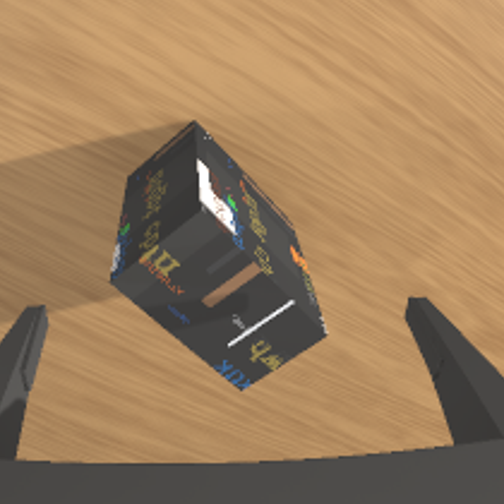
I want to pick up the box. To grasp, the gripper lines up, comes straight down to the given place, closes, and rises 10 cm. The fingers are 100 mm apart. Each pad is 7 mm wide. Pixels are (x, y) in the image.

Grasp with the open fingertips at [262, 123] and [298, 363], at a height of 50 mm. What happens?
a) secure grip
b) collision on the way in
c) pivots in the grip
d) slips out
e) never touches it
d
